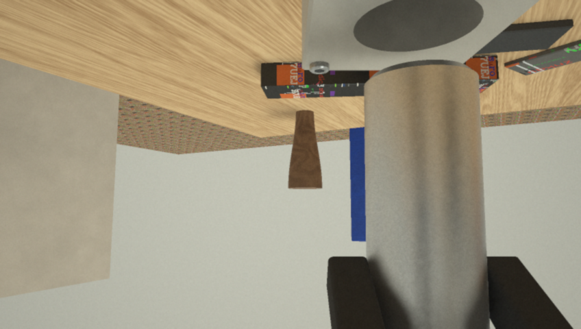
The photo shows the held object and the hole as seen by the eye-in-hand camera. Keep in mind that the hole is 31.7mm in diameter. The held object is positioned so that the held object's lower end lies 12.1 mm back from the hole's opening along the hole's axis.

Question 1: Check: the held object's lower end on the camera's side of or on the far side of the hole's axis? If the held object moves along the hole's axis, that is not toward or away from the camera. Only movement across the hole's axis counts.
Far side

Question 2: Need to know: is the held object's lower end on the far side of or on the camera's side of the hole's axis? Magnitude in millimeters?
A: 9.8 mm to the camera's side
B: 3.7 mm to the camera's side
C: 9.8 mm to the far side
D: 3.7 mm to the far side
D

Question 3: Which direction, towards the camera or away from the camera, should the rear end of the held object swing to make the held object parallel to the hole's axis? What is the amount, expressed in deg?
0.6 degrees towards

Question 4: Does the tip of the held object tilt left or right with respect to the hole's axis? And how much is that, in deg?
0.6 degrees right

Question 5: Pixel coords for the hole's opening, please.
[415, 26]

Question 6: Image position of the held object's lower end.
[418, 76]

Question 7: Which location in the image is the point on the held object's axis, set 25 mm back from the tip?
[421, 171]

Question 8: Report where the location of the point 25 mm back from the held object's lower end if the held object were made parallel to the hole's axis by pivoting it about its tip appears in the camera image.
[422, 171]

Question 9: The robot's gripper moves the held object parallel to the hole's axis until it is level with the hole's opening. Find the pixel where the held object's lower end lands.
[416, 32]
